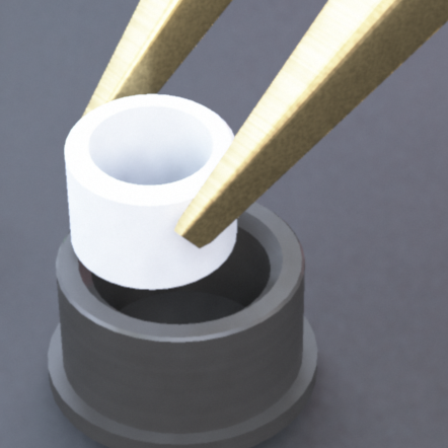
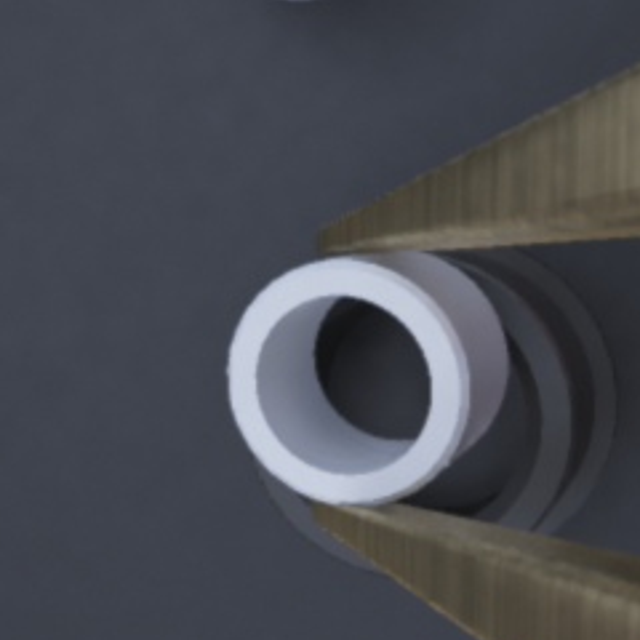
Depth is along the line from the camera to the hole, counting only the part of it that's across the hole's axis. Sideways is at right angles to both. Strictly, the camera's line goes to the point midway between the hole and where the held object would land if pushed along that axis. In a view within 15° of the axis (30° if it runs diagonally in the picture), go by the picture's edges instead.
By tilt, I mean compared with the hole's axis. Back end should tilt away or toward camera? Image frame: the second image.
toward

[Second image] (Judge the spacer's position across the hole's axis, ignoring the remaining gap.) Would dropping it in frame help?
Yes

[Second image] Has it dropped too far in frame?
No

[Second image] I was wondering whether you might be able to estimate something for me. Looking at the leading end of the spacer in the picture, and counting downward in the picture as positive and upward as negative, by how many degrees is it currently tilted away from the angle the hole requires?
-3°
